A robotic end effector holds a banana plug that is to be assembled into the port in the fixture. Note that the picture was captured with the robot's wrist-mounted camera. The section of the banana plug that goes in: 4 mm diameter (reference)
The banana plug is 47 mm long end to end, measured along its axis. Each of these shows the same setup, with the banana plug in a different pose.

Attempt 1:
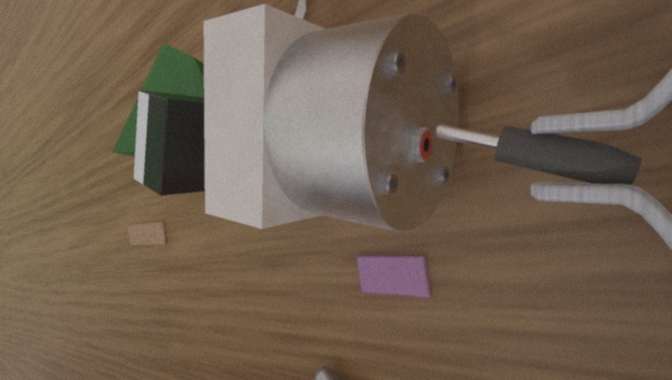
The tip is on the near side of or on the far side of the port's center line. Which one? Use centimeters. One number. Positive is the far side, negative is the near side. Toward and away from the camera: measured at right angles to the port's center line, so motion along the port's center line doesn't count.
0.1
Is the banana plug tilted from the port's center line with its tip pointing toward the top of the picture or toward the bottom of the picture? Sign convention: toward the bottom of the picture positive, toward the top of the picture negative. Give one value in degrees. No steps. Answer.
-10
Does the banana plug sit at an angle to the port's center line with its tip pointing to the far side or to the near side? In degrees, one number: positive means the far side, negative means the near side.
-5
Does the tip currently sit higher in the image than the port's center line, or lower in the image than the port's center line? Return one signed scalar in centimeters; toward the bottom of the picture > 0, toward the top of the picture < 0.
-0.5
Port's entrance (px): (426,145)
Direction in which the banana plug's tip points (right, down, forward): [-0.82, -0.28, 0.50]

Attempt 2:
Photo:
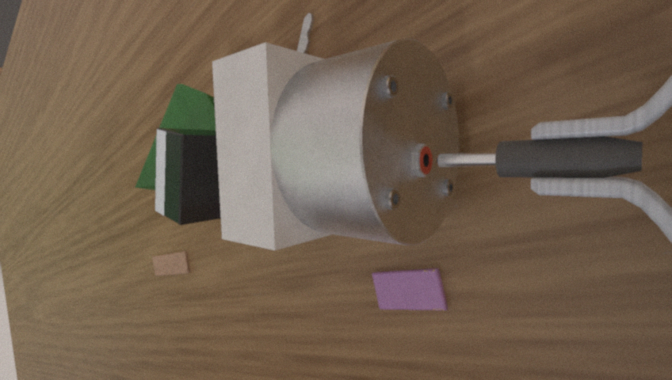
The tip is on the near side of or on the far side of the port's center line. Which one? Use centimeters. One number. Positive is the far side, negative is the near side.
0.0
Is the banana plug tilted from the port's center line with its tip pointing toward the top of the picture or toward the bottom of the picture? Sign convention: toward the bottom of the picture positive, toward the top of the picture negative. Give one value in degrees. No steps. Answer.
0
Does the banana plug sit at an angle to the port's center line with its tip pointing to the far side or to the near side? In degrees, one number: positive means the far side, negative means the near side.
0
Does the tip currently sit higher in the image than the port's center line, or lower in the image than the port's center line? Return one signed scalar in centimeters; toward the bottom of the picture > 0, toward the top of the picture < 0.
0.0
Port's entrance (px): (426,160)
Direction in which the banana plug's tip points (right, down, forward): [-0.76, -0.02, 0.64]

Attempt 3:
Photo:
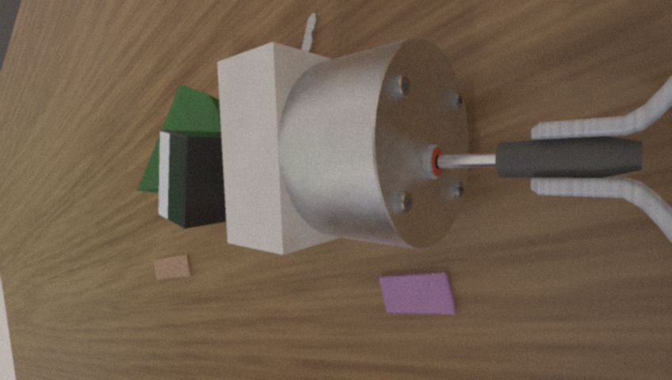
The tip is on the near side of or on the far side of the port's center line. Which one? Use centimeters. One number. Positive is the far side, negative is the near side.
0.0
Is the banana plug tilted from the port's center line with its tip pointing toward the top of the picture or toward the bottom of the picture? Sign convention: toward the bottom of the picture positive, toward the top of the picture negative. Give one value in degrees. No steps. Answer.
0
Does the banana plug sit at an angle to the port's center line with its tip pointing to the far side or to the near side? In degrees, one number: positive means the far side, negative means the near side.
0
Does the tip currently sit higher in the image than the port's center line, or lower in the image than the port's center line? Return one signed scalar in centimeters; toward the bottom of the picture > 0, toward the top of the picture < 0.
0.0
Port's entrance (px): (437,161)
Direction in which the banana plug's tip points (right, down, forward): [-0.77, -0.01, 0.64]

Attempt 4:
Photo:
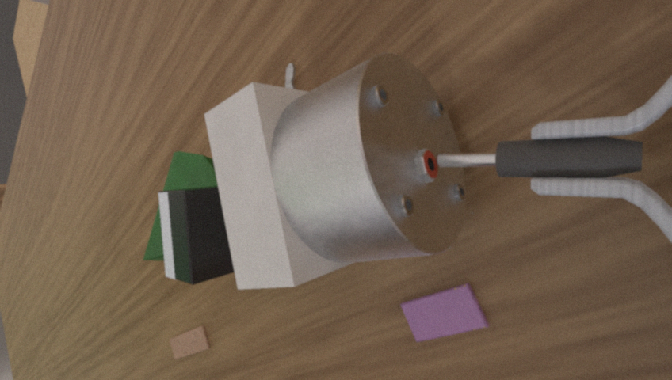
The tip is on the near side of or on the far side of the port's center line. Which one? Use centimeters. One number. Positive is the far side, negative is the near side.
0.1
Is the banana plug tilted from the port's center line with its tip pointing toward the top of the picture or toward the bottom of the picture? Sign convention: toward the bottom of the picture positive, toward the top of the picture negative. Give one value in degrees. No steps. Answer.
-14
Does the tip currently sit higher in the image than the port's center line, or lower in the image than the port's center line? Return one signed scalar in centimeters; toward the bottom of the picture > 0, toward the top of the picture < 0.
-0.1
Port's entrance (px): (430,164)
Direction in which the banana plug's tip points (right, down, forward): [-0.77, -0.02, 0.64]

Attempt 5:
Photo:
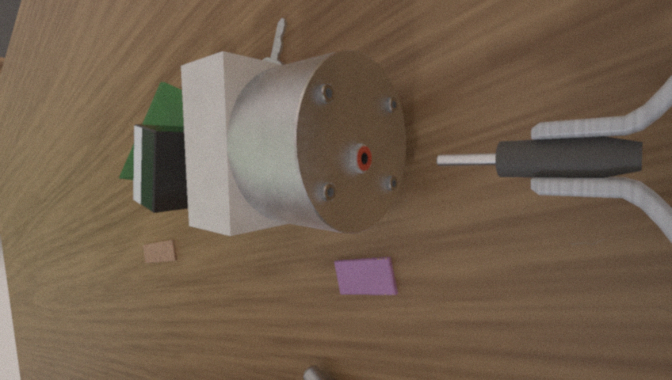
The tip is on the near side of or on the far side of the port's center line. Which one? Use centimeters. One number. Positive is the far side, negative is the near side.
0.1
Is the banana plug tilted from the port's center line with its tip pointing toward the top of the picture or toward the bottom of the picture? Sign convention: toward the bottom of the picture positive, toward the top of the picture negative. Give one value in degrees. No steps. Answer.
1
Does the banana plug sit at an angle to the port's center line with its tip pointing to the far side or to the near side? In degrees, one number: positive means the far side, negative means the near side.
-1
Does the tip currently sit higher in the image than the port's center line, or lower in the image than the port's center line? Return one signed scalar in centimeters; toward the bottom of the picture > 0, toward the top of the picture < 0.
0.1
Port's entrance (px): (364,158)
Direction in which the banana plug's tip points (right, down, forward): [-0.77, -0.02, 0.64]

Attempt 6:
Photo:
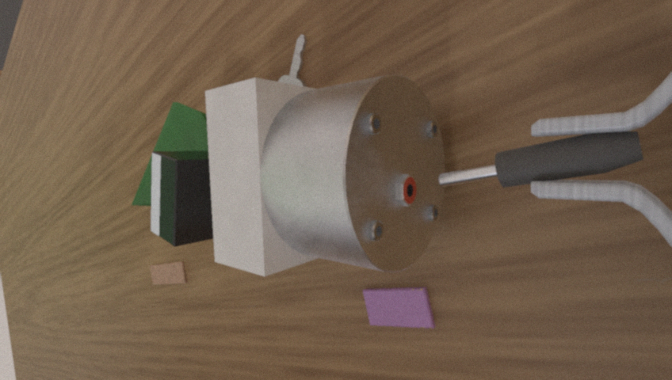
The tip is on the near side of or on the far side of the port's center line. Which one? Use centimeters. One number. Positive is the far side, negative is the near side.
0.0
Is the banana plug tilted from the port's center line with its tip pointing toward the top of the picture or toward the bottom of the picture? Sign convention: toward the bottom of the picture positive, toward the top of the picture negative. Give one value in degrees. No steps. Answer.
10
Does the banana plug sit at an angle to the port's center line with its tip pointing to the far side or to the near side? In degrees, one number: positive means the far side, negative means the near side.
2
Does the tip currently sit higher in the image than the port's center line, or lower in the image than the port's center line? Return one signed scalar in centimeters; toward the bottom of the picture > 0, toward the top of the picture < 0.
-0.3
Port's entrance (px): (409,190)
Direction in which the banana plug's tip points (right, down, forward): [-0.74, 0.16, 0.65]

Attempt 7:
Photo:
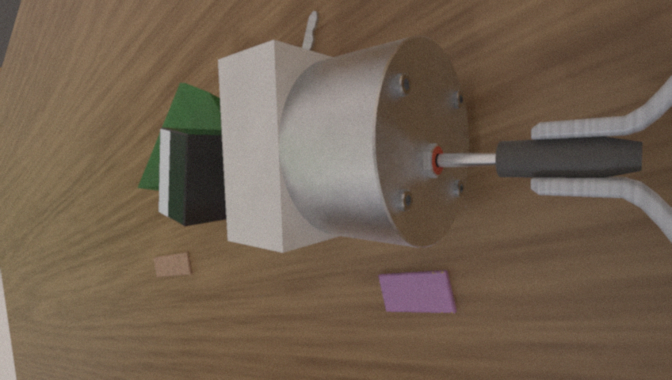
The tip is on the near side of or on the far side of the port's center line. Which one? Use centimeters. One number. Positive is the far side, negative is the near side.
0.0
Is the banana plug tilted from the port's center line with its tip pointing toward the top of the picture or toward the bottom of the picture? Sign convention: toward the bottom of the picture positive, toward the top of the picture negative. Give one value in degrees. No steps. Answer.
0
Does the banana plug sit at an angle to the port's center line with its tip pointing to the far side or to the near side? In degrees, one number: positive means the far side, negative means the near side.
0
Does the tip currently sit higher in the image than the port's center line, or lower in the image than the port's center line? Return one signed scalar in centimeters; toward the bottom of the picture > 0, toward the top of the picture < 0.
0.0
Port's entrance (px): (438,160)
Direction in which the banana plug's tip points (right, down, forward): [-0.77, -0.02, 0.64]

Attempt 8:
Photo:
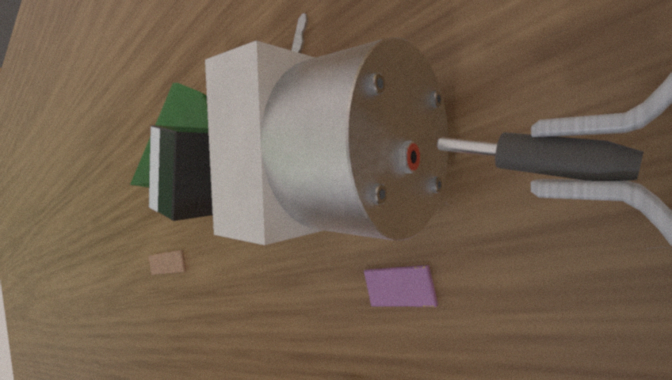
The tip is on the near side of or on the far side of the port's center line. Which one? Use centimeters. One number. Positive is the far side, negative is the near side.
0.0
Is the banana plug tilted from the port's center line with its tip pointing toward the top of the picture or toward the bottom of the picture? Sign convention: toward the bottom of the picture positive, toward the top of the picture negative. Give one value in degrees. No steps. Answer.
-9
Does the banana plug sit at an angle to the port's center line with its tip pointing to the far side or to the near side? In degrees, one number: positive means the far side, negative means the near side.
0
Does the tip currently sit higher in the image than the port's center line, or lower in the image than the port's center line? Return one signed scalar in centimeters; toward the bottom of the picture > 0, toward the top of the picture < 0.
-0.4
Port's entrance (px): (413,156)
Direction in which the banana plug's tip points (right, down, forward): [-0.76, -0.18, 0.62]
